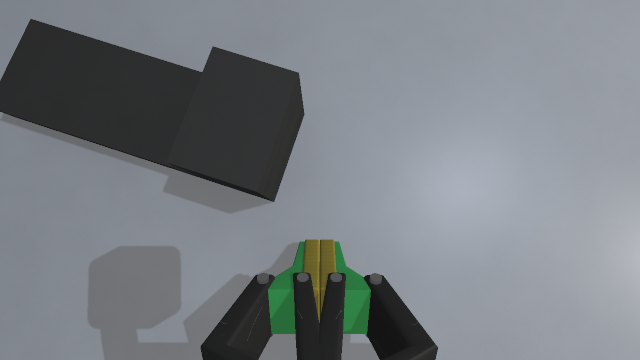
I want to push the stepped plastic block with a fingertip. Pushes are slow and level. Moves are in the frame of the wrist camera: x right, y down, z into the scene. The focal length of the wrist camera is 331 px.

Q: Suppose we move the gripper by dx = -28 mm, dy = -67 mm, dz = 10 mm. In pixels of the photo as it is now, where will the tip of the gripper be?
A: [263, 124]

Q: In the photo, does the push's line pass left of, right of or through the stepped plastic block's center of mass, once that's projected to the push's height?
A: Right of it

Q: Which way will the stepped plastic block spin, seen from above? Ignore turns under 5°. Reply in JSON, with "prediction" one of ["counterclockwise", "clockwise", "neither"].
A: {"prediction": "counterclockwise"}
